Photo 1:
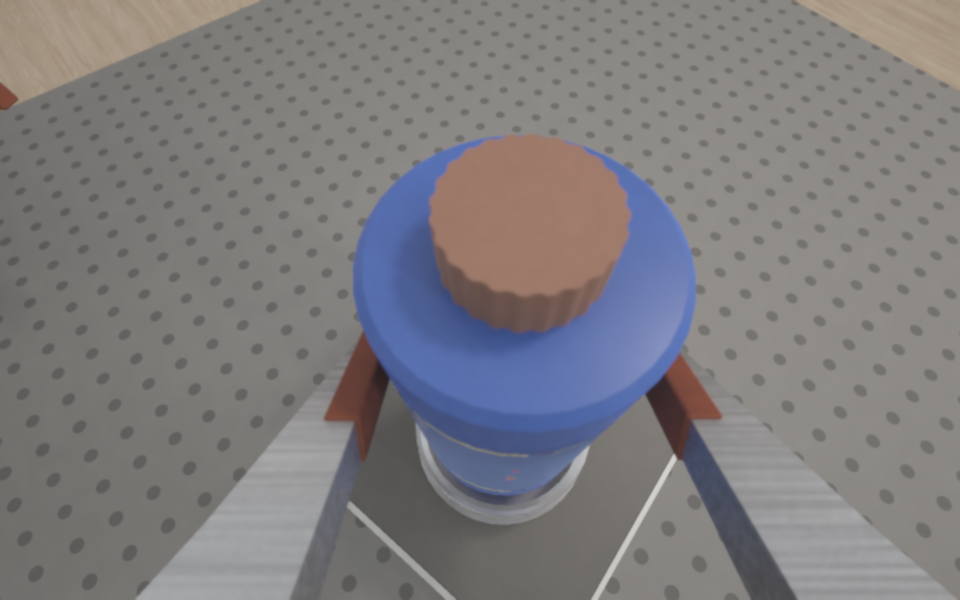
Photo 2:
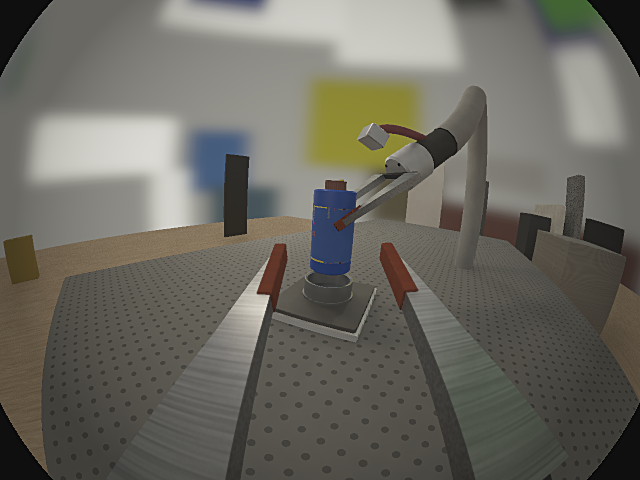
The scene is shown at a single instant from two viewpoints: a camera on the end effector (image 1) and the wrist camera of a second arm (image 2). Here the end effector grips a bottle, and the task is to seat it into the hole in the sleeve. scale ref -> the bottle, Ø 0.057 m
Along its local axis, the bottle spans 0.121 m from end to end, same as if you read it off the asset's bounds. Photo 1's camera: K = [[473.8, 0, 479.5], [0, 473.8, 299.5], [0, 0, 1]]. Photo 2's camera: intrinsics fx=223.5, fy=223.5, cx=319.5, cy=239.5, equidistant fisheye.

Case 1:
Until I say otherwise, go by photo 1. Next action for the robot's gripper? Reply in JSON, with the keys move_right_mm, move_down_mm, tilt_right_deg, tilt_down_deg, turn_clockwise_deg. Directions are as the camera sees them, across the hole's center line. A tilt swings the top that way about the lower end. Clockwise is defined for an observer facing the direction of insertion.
{"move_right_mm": 0.4, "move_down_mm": -0.4, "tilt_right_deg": 0, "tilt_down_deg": 0, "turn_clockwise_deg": 0}
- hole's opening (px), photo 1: [503, 420]
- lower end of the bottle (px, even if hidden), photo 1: [503, 412]
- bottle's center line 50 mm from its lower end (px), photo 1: [508, 369]
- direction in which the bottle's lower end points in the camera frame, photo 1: [0.01, 0.45, 0.89]
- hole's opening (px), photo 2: [328, 277]
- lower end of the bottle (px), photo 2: [330, 268]
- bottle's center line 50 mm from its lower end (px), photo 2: [332, 233]
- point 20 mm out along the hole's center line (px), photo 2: [329, 264]
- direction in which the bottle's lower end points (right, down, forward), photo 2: [-0.06, 0.97, 0.22]
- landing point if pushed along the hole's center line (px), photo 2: [329, 277]
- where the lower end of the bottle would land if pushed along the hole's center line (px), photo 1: [501, 421]
